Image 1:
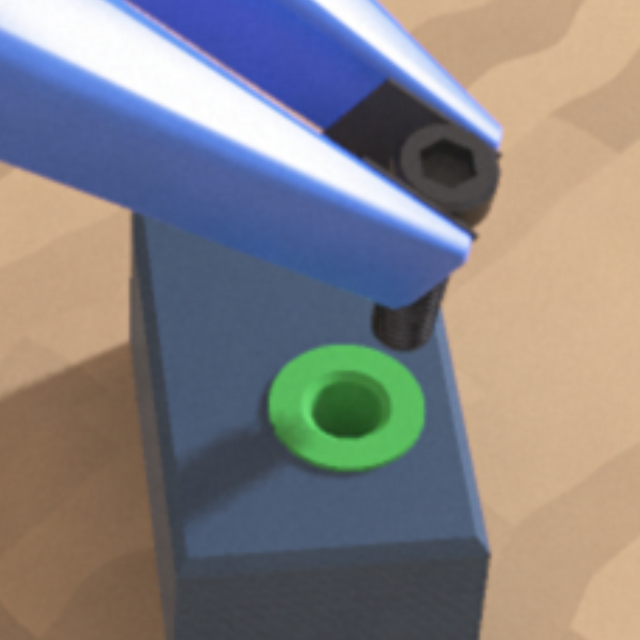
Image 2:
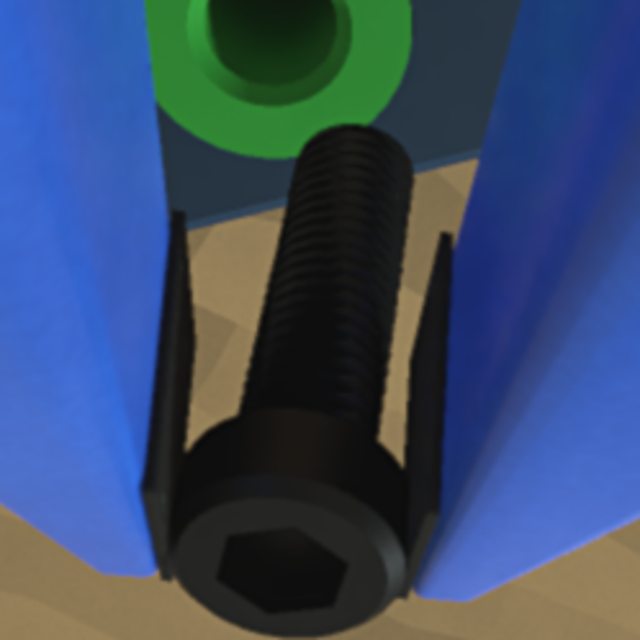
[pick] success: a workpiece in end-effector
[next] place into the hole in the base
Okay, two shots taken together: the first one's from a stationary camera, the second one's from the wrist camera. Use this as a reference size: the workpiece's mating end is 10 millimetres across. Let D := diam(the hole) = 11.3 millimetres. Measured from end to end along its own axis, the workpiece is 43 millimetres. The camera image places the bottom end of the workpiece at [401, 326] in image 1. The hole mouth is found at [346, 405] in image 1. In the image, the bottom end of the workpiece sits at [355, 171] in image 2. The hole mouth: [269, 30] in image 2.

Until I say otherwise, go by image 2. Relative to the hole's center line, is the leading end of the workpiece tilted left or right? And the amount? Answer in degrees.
Right, 4°
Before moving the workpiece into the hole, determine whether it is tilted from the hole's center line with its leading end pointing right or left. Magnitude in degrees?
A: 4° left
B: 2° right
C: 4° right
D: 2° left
C
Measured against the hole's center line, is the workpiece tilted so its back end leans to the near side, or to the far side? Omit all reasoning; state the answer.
Far side
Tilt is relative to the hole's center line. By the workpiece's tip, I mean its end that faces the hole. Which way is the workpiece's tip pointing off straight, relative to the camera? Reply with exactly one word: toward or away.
toward
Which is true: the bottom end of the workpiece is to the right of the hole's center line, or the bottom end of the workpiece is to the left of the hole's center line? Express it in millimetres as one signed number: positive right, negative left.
8.0
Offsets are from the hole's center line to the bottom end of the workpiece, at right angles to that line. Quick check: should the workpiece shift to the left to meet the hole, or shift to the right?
It should shift to the left.
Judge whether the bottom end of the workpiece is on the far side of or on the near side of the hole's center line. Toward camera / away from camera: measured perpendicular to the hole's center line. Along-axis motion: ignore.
Far side
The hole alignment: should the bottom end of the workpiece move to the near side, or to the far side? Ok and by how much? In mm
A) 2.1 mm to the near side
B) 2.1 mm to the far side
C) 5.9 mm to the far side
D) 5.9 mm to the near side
D
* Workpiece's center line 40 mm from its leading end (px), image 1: [444, 174]
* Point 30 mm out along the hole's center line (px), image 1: [356, 279]
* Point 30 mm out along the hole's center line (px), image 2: [243, 217]
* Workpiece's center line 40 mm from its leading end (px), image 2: [287, 540]
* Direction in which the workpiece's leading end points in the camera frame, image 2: [0.12, -0.72, 0.68]
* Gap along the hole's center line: 11.7 mm
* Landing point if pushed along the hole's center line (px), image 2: [358, 103]
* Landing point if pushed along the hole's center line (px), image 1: [396, 374]
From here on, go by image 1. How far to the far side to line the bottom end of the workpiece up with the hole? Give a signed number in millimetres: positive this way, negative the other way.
-6.9
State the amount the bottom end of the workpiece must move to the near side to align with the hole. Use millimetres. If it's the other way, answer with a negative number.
6.9
